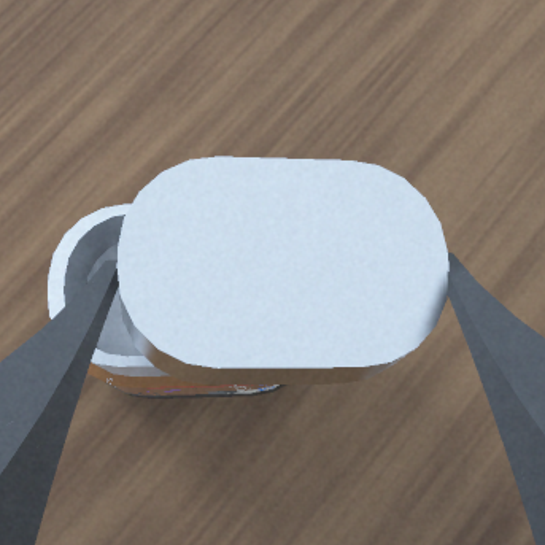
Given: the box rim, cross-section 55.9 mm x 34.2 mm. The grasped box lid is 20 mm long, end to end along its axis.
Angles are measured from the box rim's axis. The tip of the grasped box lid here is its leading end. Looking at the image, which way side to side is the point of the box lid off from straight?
Left
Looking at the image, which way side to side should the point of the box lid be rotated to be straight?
Right
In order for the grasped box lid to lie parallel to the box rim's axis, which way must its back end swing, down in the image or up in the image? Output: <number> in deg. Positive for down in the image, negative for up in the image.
4
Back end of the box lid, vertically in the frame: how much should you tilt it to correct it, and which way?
4°, down
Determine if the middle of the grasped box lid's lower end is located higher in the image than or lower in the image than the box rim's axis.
Lower
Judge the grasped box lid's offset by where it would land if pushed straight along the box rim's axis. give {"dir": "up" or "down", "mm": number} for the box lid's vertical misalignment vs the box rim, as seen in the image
{"dir": "down", "mm": 1.9}
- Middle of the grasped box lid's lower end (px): (274, 285)
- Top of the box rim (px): (182, 281)
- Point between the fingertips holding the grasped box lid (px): (280, 263)
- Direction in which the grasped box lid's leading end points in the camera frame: [-0.16, 0.38, 0.91]
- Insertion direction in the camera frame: [-0.03, 0.32, 0.95]
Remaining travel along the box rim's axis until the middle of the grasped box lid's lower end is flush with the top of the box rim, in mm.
Hard to tell from nearly end-on: about 0 to 14 mm. A side view would help.
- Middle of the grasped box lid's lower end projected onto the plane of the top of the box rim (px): (274, 291)
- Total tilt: 9 deg
